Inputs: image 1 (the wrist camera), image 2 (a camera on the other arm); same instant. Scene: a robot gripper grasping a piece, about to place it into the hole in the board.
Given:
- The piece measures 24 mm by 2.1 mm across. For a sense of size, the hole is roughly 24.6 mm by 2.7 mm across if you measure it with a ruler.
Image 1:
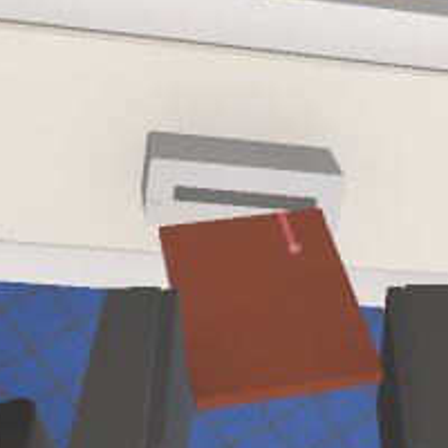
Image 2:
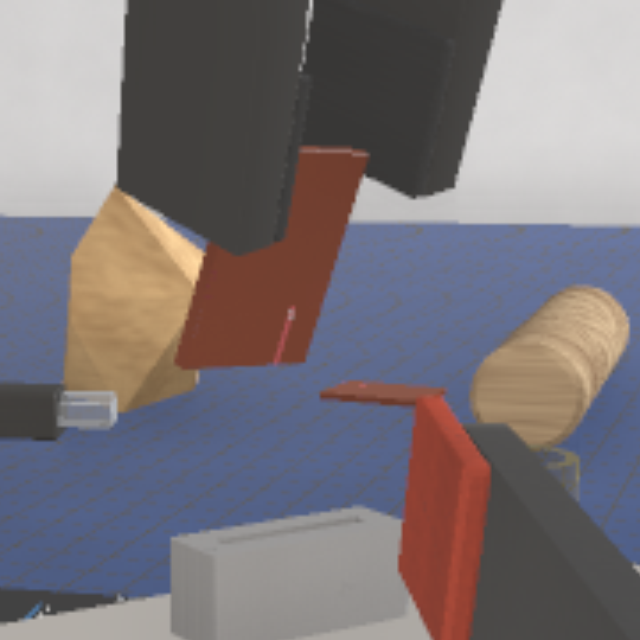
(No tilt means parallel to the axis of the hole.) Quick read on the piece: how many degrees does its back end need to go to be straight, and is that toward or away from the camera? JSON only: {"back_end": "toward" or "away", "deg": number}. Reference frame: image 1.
{"back_end": "toward", "deg": 18}
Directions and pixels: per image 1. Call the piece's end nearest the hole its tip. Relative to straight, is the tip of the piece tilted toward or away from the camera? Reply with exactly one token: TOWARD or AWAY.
TOWARD
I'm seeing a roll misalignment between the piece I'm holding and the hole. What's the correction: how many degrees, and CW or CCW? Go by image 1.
10° CW
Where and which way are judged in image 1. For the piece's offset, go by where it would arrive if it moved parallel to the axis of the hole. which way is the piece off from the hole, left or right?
left
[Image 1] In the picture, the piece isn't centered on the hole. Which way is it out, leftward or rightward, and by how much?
Leftward, 2 mm
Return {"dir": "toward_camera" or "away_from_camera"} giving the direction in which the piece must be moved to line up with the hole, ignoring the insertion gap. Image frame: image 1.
{"dir": "away_from_camera"}
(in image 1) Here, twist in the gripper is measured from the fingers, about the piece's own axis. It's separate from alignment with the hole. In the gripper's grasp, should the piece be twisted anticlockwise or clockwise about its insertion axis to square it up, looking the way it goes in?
Anticlockwise
